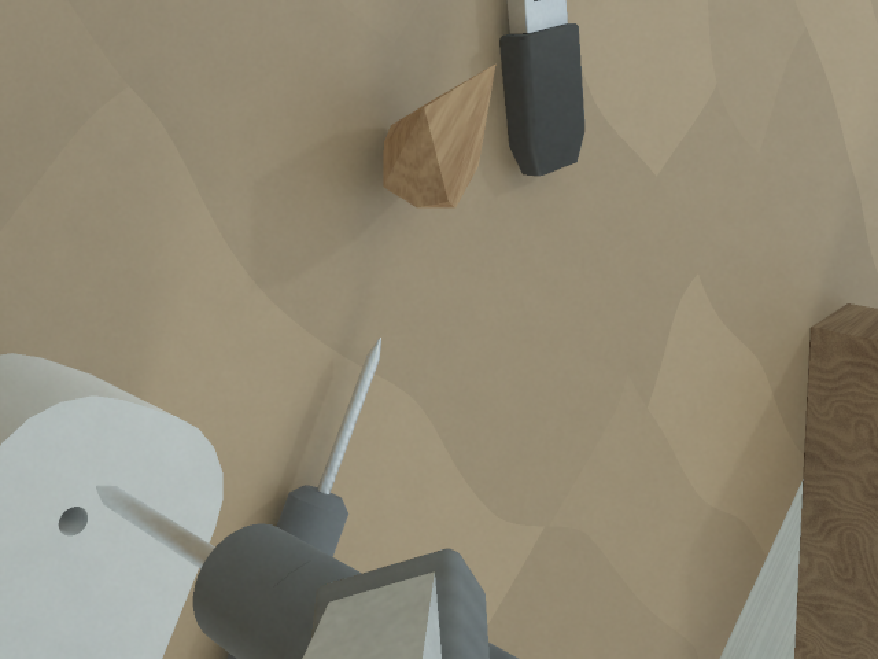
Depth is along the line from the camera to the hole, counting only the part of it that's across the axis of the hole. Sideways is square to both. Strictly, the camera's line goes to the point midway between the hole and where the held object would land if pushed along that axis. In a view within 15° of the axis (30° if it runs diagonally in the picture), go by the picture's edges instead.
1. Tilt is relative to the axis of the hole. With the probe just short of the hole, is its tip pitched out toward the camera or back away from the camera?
Back away from the camera
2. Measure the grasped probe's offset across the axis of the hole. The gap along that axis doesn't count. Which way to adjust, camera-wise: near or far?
Far.
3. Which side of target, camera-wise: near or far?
Near.
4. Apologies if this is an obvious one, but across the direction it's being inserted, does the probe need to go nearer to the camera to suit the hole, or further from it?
further
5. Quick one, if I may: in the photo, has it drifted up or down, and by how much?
Up, 4 mm
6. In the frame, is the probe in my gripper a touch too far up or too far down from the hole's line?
up
